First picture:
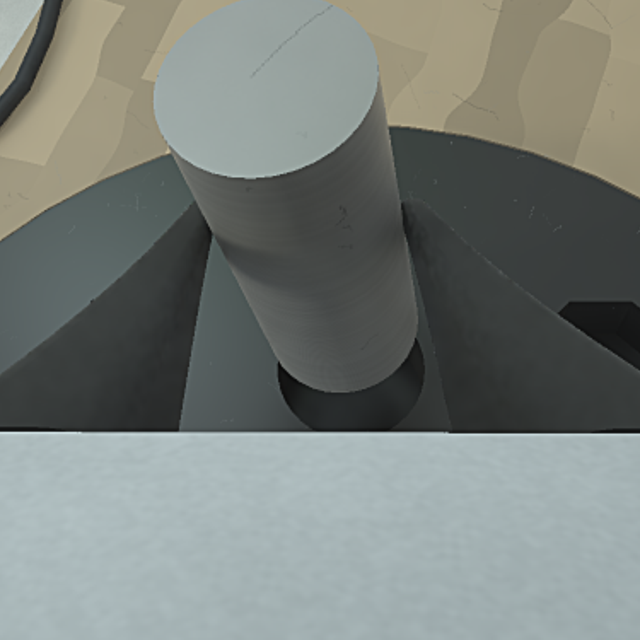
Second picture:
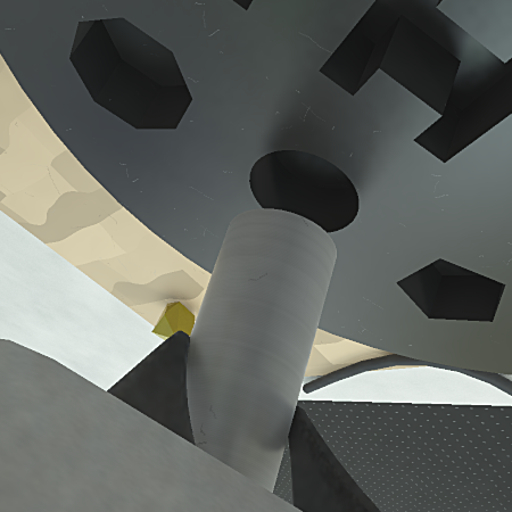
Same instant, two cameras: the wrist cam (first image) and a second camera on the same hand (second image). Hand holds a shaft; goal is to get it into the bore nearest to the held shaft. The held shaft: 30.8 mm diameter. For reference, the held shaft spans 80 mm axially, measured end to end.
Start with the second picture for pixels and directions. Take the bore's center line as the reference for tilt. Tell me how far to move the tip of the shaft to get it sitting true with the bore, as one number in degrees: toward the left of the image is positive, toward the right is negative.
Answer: -5°
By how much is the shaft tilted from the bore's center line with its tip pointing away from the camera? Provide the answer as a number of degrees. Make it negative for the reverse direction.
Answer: -1
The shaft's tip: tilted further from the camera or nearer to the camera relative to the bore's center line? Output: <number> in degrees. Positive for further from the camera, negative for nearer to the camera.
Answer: -1
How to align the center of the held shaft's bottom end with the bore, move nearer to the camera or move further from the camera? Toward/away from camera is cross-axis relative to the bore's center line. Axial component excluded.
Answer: nearer
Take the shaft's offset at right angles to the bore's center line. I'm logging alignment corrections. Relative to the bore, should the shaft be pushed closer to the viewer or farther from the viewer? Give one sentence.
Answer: It should be pushed closer to the viewer.
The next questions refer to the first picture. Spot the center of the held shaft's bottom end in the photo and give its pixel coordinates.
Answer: [342, 320]
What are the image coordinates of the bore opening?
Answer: [350, 367]
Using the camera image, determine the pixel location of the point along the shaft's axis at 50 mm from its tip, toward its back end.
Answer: [301, 195]
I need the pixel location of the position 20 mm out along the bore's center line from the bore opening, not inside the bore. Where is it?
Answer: [347, 330]
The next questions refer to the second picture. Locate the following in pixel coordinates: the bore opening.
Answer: [303, 194]
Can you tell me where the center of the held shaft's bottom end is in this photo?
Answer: [281, 245]
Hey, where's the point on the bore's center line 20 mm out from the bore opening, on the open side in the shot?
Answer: [278, 250]
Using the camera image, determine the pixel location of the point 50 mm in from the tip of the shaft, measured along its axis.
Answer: [229, 410]
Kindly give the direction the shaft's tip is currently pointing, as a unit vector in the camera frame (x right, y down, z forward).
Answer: [0.29, -0.89, 0.35]
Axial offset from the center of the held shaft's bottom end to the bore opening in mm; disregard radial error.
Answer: 15 mm
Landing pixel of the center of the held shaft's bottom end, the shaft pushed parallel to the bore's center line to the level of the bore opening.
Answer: [298, 204]
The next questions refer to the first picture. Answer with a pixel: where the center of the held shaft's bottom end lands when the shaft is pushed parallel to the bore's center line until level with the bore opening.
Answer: [344, 348]
